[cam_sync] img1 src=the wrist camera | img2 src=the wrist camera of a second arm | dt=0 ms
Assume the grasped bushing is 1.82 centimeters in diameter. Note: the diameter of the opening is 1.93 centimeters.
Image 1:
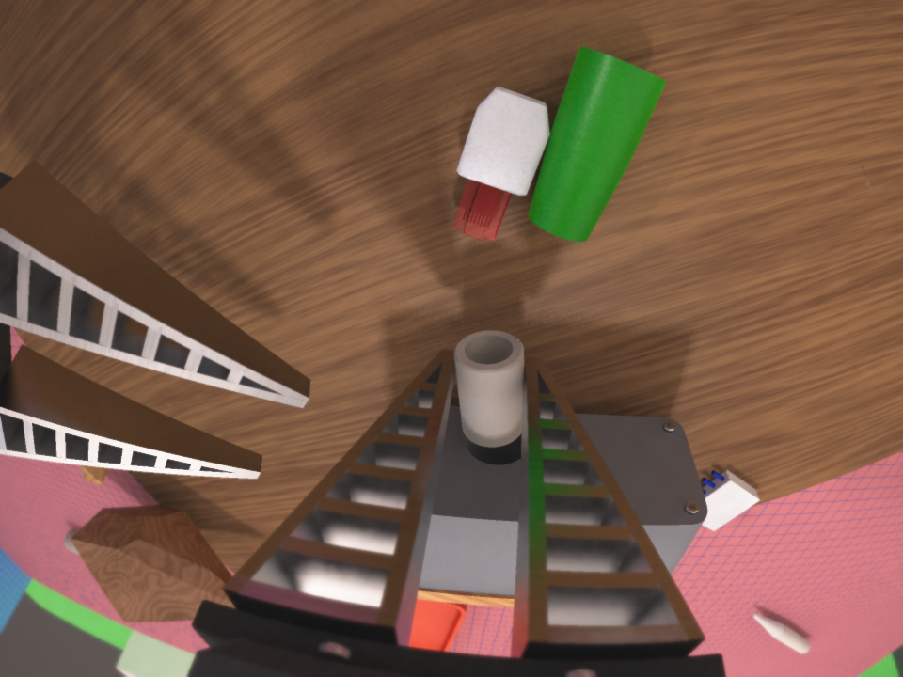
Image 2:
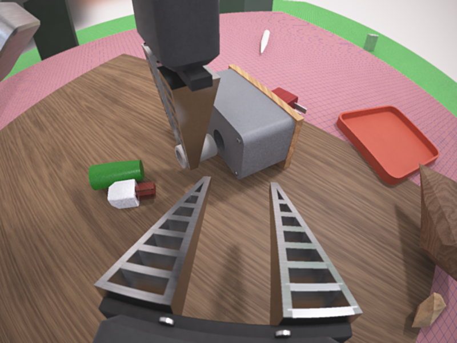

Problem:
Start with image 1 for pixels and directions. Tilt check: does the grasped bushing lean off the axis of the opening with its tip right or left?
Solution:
right

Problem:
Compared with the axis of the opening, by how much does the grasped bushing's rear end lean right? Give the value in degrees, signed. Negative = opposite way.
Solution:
-5

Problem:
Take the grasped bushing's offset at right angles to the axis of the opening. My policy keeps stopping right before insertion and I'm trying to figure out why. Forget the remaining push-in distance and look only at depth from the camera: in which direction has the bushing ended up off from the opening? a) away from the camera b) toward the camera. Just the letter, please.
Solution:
b

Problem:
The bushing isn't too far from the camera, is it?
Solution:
No, it isn't.

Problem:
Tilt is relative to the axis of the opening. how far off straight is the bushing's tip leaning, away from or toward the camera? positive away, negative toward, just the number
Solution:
+2°

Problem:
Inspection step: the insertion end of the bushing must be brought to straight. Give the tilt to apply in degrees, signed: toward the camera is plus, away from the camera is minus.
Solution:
2°
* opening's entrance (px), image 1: [497, 441]
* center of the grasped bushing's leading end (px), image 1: [493, 424]
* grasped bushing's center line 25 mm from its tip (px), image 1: [489, 357]
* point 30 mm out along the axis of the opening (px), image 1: [503, 362]
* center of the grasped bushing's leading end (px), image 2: [211, 144]
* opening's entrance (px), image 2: [219, 140]
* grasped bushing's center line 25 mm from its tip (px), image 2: [182, 156]
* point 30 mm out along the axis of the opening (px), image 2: [184, 153]
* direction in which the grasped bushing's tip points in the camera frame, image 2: [0.84, -0.40, 0.37]
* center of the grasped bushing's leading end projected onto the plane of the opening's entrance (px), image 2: [219, 141]
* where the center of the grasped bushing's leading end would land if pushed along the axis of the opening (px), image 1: [491, 442]

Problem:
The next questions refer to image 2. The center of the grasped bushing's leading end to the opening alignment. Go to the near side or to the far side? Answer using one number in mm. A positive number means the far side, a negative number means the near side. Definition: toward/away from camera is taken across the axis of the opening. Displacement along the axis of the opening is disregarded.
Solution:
1.6
